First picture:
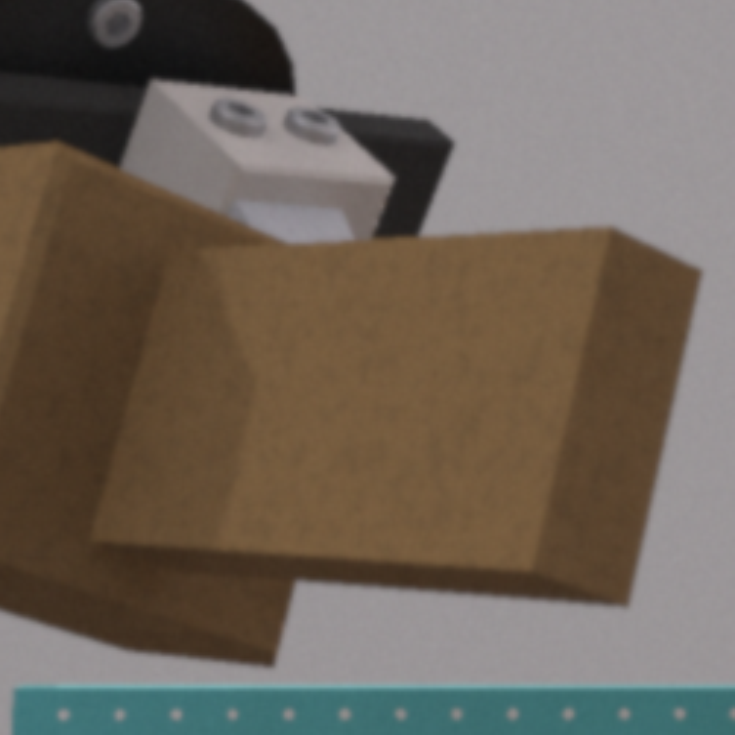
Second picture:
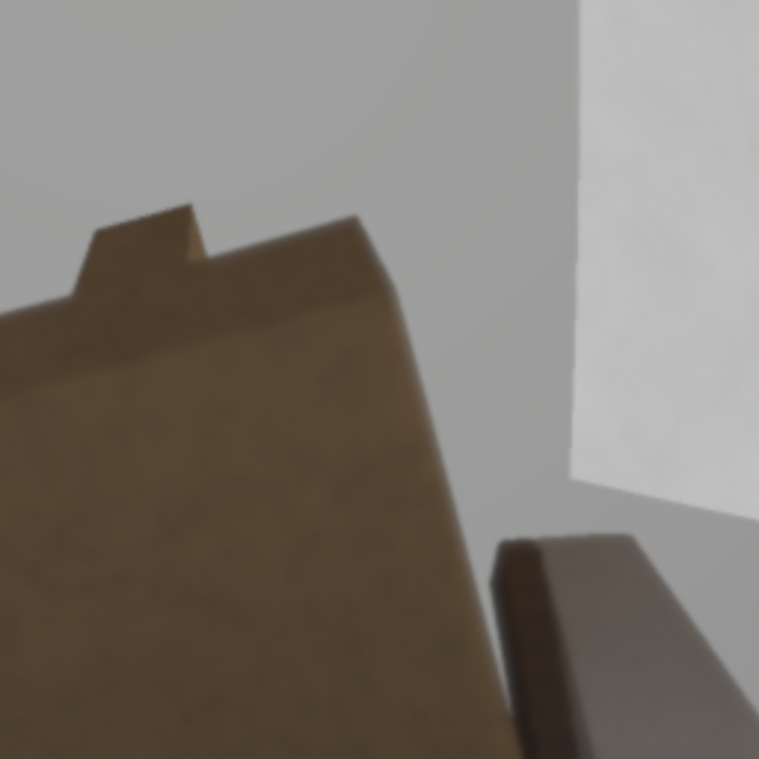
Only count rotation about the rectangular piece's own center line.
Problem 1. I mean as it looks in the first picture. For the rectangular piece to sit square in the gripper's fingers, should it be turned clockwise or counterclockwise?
Counterclockwise
